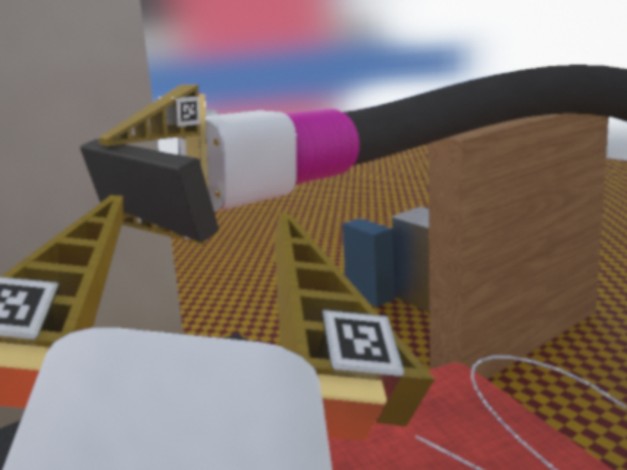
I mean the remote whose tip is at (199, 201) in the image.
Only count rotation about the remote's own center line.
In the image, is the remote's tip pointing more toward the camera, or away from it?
Toward

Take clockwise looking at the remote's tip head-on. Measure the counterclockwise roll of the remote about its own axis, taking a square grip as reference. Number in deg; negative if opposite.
16

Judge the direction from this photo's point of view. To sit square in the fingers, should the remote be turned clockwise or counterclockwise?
Clockwise
